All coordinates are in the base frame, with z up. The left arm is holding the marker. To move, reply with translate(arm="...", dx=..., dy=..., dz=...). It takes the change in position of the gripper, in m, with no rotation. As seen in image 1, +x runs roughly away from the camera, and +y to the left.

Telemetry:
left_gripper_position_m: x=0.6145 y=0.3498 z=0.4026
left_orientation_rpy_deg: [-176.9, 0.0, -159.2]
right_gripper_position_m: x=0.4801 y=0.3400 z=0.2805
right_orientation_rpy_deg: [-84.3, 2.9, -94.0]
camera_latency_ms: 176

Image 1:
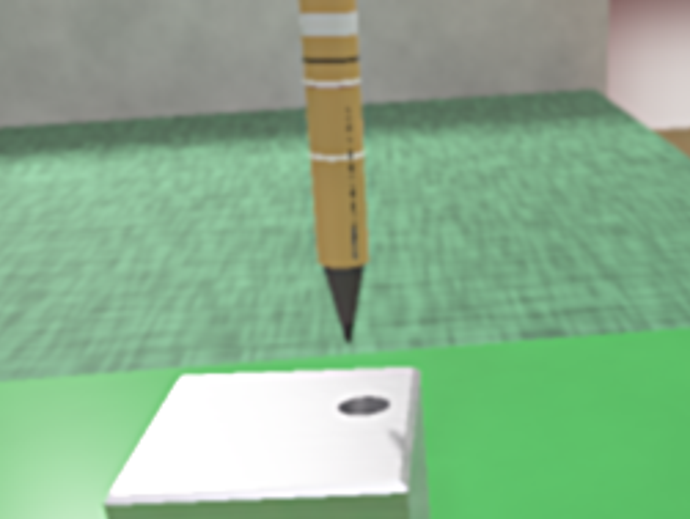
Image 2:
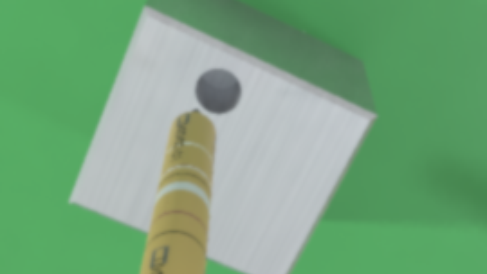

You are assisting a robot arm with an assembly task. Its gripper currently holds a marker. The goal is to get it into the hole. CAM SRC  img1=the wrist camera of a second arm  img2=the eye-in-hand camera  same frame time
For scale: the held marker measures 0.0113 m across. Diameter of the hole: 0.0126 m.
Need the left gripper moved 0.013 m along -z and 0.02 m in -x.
translate(arm="left", dx=-0.0200, dy=0.0000, dz=-0.0130)
